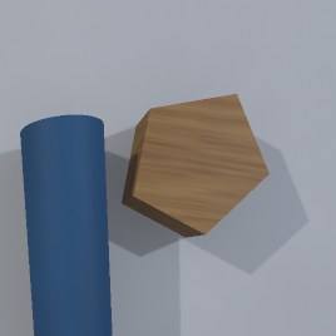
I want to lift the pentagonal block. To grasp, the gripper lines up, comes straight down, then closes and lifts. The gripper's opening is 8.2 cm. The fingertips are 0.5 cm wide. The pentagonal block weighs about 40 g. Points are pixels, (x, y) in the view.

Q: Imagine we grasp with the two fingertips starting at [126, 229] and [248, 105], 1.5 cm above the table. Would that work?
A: Yes
